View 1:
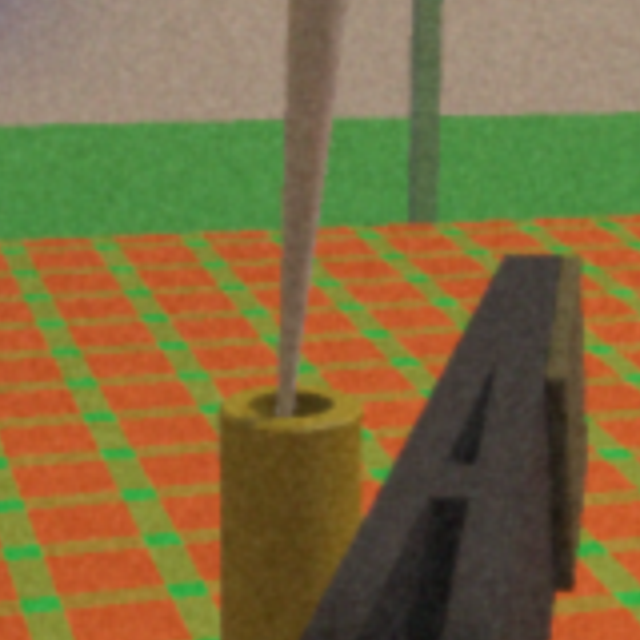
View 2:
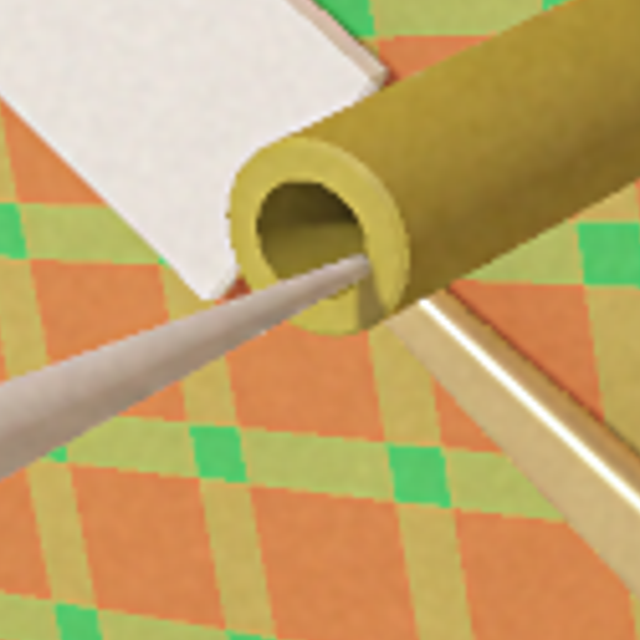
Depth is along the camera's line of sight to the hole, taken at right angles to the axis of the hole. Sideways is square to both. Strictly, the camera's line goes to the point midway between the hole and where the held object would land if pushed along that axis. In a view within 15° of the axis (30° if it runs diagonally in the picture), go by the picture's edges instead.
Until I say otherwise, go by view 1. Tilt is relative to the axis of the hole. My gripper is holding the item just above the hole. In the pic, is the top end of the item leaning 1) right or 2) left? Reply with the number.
1
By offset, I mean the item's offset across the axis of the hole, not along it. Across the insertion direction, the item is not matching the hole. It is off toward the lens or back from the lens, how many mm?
Toward the lens, 4 mm.
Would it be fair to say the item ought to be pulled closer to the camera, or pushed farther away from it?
pushed
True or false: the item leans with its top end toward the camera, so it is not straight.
True
